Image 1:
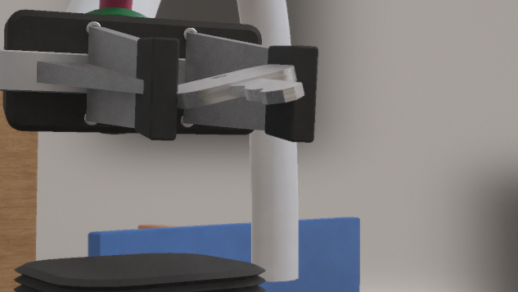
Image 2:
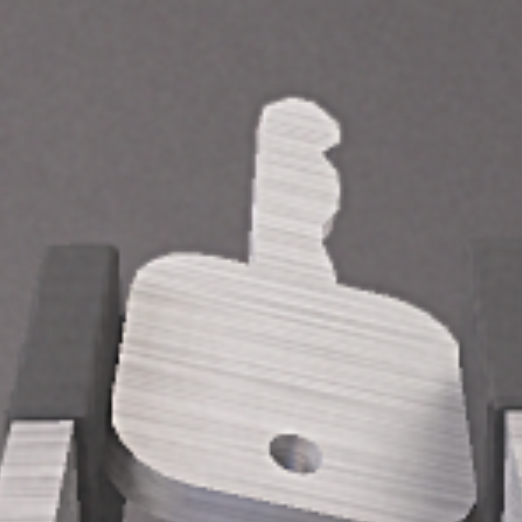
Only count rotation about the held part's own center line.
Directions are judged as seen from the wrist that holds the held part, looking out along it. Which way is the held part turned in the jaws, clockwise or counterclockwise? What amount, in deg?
16° clockwise
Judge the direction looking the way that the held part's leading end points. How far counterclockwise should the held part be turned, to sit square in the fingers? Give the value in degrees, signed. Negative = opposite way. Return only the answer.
16
